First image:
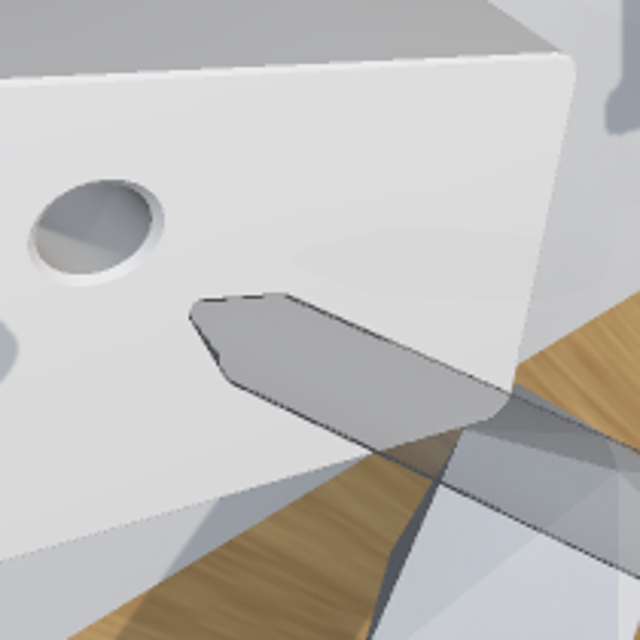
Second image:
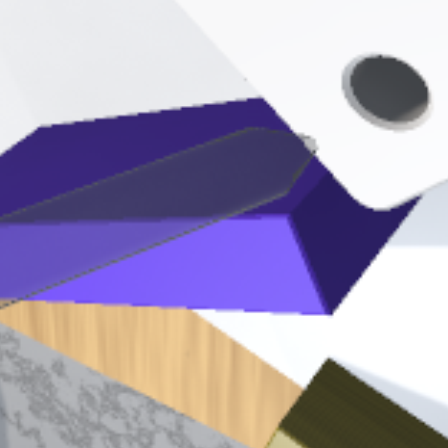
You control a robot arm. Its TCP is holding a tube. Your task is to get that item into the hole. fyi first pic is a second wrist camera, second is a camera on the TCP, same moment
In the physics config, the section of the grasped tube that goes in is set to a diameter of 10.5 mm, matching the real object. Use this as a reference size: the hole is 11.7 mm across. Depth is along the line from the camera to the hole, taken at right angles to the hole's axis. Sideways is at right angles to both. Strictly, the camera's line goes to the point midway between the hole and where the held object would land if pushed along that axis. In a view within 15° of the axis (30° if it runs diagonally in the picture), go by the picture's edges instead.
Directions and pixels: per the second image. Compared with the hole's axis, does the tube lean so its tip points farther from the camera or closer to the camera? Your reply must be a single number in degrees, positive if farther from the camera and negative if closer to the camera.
-3.2
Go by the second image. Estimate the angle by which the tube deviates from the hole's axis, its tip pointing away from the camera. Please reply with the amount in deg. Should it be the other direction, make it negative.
-3.2
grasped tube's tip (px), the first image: x=199, y=310
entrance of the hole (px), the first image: x=98, y=233
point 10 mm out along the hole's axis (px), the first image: x=136, y=275
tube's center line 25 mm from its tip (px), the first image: x=377, y=393
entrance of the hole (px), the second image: x=386, y=92
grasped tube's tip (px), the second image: x=309, y=144
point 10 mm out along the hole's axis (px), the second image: x=357, y=120
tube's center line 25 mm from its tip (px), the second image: x=180, y=193
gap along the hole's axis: 20.5 mm
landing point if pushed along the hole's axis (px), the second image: x=371, y=85
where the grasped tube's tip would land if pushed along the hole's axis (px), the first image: x=118, y=222
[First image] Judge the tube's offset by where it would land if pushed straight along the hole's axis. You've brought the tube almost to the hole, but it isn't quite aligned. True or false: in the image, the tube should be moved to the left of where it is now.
True
